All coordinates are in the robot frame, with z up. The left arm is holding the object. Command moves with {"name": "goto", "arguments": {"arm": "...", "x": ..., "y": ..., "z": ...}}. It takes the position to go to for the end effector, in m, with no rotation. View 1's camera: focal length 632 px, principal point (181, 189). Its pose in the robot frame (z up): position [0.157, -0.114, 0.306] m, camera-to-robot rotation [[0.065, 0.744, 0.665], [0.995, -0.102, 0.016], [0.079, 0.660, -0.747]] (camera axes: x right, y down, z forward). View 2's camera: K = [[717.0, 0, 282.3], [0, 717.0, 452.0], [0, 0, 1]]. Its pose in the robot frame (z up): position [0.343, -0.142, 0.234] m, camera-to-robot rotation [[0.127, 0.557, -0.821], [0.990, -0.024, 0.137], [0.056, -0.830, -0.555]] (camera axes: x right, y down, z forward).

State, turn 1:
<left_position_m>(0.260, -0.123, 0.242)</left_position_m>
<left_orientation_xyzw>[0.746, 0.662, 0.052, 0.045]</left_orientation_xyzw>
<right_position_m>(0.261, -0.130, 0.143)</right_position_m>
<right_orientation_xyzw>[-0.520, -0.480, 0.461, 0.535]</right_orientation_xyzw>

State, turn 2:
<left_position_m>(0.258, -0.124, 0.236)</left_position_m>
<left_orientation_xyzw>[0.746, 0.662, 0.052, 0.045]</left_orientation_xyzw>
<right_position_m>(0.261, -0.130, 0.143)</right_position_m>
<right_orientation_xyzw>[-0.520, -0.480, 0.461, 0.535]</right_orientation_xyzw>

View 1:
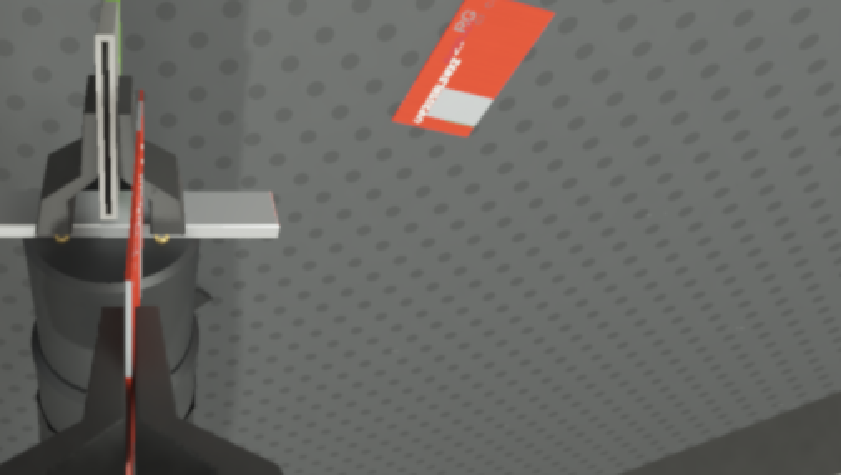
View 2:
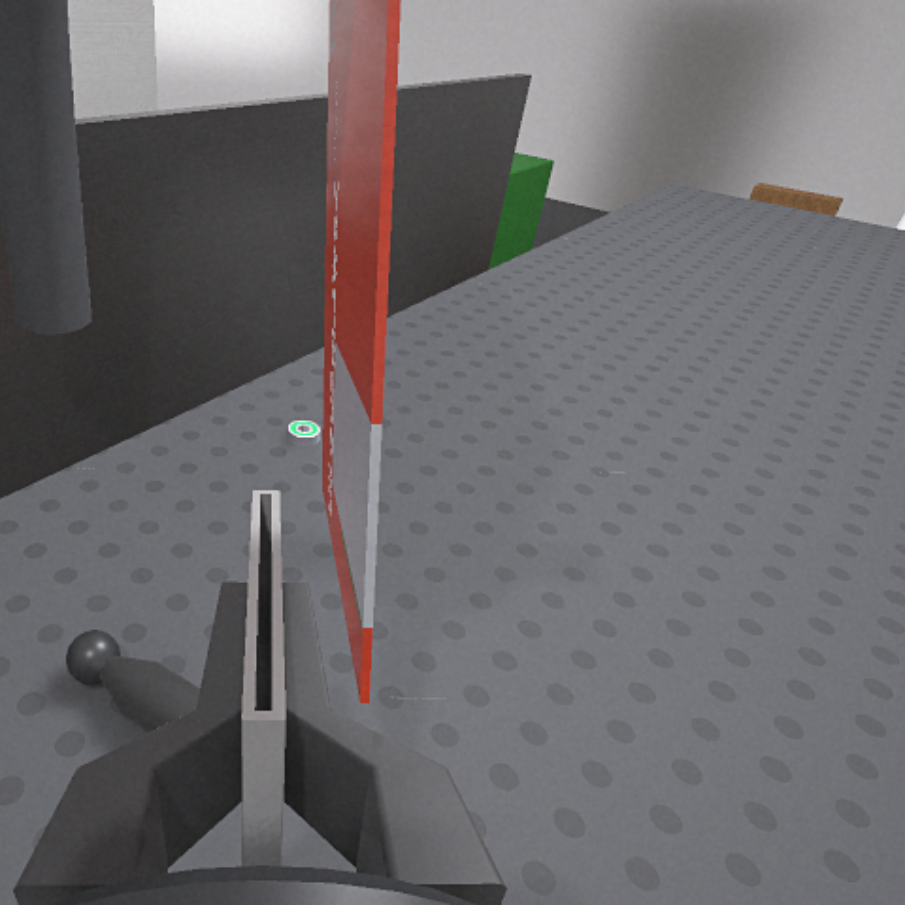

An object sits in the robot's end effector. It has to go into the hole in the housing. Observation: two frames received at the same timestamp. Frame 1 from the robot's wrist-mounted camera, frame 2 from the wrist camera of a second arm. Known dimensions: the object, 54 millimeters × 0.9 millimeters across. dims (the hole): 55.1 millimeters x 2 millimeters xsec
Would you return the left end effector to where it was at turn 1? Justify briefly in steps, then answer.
Now at (0.258, -0.124, 0.236)
Move by (0.002, 0.001, 0.006)
x: 0.258 + 0.002 = 0.260
y: -0.124 + 0.001 = -0.123
z: 0.236 + 0.006 = 0.242
So: {"name": "goto", "arguments": {"arm": "left", "x": 0.260, "y": -0.123, "z": 0.242}}

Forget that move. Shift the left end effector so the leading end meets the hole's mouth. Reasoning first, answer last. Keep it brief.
Now at (0.258, -0.124, 0.236)
Move by (-0.010, -0.008, -0.010)
x: 0.258 - 0.010 = 0.248
y: -0.124 - 0.008 = -0.132
z: 0.236 - 0.010 = 0.226
So: {"name": "goto", "arguments": {"arm": "left", "x": 0.248, "y": -0.132, "z": 0.226}}

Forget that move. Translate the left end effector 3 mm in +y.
{"name": "goto", "arguments": {"arm": "left", "x": 0.258, "y": -0.121, "z": 0.236}}
